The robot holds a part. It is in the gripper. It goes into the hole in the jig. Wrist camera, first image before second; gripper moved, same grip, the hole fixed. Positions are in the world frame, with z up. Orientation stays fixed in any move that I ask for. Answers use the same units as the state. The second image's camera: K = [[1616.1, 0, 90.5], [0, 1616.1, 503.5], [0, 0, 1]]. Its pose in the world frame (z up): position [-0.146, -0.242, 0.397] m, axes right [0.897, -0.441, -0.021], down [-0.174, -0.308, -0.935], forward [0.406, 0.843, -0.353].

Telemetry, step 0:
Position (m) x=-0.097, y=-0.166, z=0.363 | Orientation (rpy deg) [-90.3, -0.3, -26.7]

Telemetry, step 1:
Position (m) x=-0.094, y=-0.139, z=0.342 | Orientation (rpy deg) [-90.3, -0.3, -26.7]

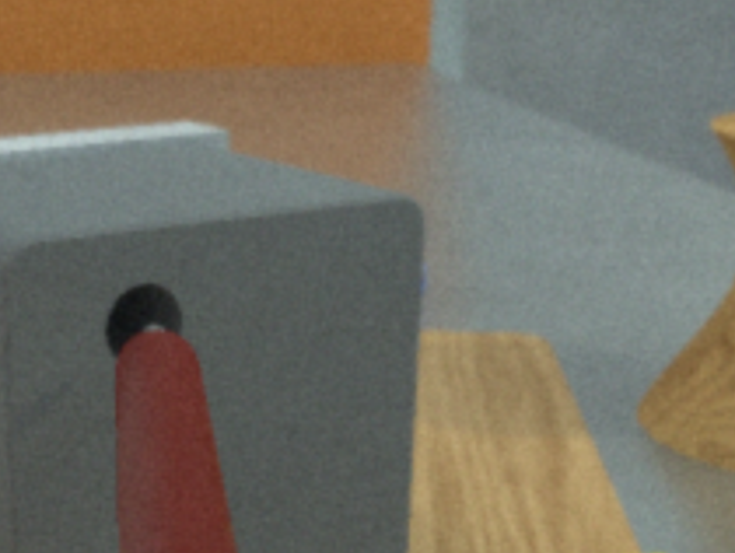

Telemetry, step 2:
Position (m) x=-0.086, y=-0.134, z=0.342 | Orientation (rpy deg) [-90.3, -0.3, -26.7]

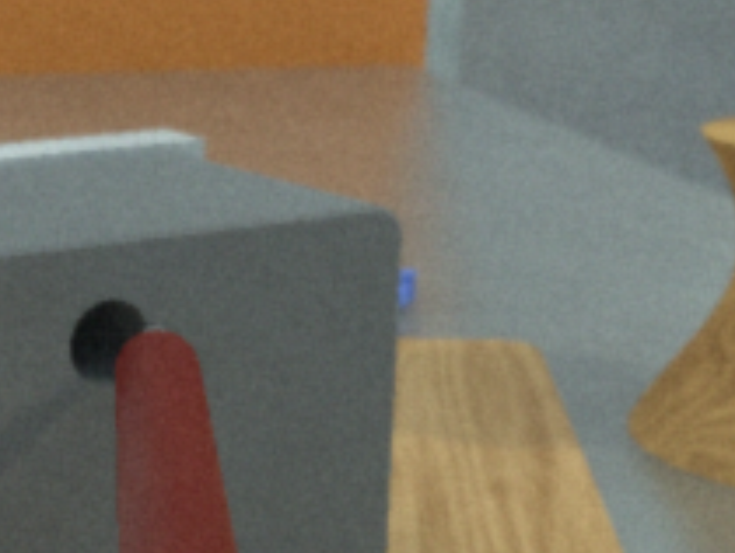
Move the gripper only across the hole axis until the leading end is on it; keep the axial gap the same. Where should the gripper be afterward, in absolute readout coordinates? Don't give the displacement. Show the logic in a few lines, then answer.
Now at x=-0.086, y=-0.134, z=0.342
Move by x=-0.006, y=0.000, z=-0.002
x: -0.086 - 0.006 = -0.092
y: -0.134 + 0.000 = -0.134
z: 0.342 - 0.002 = 0.340
Answer: x=-0.092, y=-0.134, z=0.340
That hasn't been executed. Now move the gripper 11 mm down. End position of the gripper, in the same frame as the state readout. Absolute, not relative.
x=-0.086, y=-0.134, z=0.331
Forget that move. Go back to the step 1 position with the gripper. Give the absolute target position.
x=-0.094, y=-0.139, z=0.342
